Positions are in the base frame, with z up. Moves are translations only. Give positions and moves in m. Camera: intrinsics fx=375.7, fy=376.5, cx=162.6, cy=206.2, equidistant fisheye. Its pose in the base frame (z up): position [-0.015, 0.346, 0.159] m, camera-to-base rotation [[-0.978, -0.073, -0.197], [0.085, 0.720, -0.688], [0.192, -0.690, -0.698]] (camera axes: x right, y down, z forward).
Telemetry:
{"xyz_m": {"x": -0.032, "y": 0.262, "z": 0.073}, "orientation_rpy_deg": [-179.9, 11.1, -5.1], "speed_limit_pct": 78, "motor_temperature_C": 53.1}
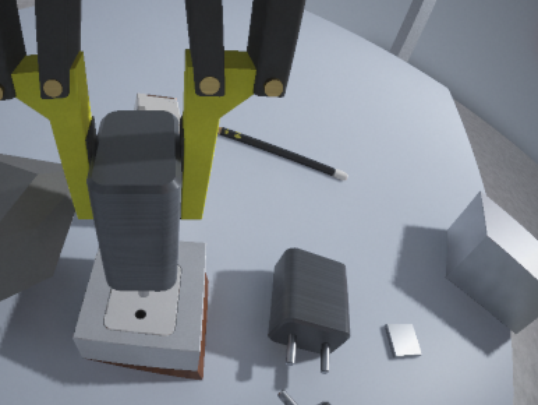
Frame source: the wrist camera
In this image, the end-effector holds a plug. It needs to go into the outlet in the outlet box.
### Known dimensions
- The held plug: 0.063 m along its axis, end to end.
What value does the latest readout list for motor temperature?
53.1 C
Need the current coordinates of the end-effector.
{"x": -0.032, "y": 0.262, "z": 0.073}
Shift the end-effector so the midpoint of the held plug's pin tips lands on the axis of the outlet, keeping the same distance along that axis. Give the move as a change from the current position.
{"x": 0.001, "y": 0.003, "z": 0.000}
